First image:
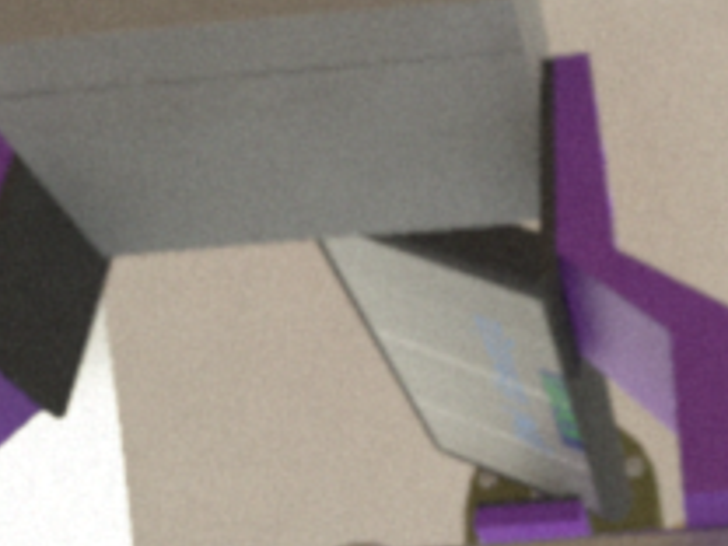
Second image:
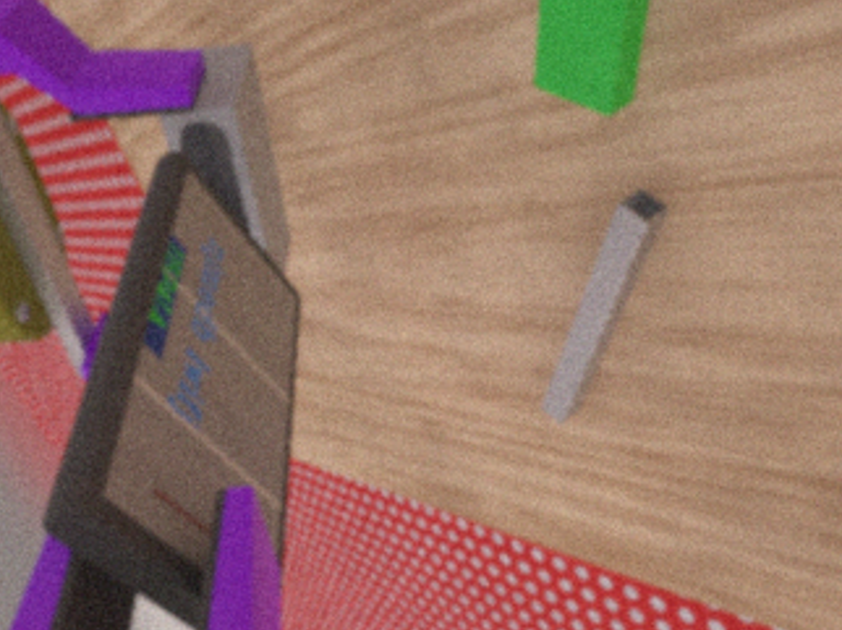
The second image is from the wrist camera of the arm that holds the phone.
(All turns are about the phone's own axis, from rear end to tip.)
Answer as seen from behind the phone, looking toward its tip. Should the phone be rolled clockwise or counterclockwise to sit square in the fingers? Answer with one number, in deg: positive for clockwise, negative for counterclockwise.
26

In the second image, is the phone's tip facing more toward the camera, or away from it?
away

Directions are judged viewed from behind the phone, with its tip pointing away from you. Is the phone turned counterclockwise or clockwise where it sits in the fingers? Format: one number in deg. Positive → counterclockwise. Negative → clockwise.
26

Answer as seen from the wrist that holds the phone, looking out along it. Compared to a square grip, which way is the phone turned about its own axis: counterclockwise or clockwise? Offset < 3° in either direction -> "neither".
counterclockwise

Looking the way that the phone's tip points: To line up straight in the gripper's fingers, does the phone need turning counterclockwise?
no

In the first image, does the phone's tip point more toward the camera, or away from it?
toward
